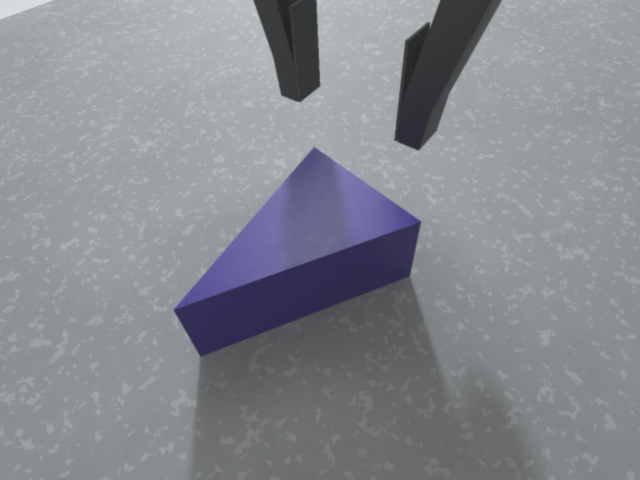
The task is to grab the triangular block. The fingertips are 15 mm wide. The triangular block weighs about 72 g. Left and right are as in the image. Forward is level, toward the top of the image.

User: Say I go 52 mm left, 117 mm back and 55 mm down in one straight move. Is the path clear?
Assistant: No.
